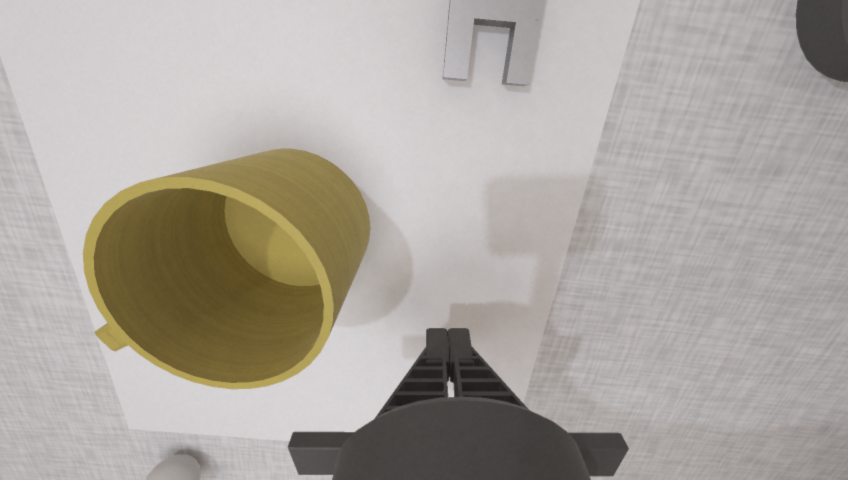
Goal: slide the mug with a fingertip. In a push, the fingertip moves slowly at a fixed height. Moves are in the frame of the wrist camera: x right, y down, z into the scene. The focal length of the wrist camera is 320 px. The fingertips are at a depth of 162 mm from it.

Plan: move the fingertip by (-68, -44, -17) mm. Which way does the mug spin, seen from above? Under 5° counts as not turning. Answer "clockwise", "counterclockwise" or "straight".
counterclockwise

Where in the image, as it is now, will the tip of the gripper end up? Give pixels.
(298, 252)

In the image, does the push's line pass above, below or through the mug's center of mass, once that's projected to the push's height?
Above it

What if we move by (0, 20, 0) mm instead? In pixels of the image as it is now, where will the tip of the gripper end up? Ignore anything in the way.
(447, 377)

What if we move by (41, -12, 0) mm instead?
(528, 315)

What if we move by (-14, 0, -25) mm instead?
(418, 356)

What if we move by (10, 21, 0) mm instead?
(466, 379)

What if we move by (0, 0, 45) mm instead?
(442, 316)

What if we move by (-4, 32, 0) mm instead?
(438, 402)

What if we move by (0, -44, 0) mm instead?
(447, 251)
